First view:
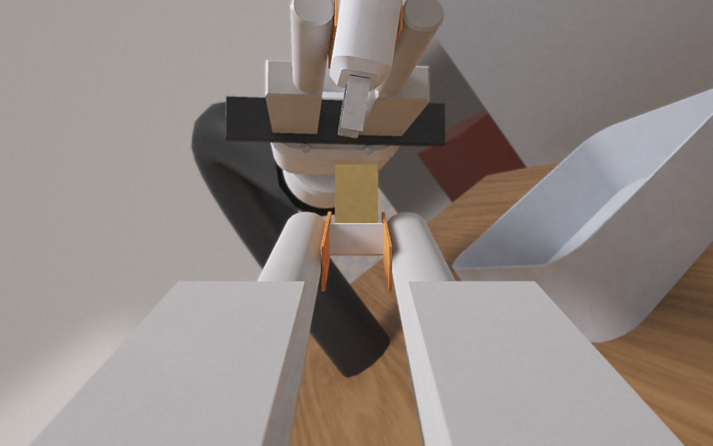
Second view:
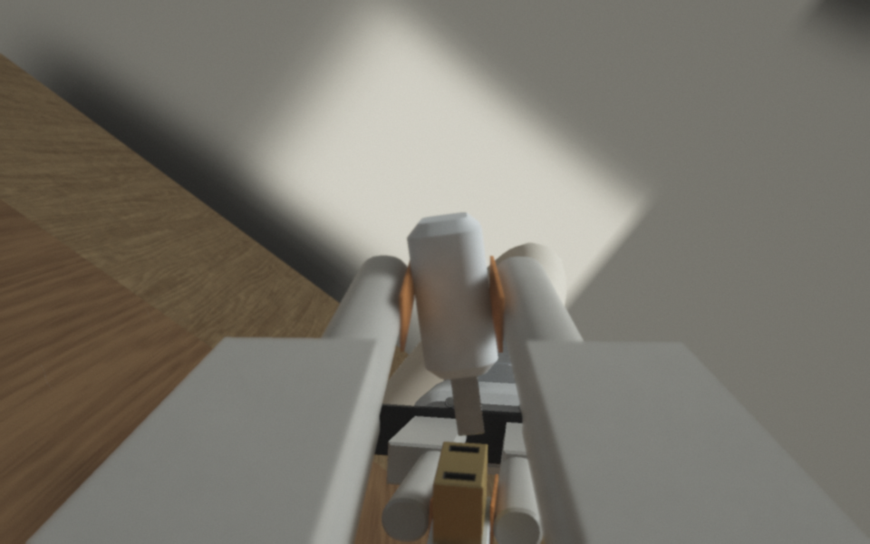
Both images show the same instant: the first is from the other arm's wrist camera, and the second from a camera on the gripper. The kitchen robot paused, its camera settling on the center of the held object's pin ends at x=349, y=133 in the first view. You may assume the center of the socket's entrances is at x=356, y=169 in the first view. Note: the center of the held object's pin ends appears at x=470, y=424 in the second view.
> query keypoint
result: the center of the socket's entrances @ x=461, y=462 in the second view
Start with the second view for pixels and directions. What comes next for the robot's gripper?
Swing the held object's rear end 8° right and 6° closer to the camera, pivoting on its tip. Turn it 6° clockwise, as seen from its rear end. Shift the held object 2.1 mm left. Then push it straight in.
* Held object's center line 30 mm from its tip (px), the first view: x=364, y=34
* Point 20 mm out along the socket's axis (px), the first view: x=356, y=104
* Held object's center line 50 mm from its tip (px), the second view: x=444, y=224
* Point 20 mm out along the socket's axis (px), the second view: x=462, y=389
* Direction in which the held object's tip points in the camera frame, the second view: [0.13, 0.98, 0.14]
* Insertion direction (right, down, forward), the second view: [0.00, 0.97, 0.26]
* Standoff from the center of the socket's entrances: 10.8 mm
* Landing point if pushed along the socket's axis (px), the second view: x=470, y=462
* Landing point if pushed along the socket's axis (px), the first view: x=349, y=169
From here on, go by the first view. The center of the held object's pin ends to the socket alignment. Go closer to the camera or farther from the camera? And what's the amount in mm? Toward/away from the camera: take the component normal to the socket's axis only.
0.0 mm
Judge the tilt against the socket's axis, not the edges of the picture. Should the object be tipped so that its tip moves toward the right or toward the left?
Its tip should move toward the right.
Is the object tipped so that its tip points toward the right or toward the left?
Its tip points toward the left.
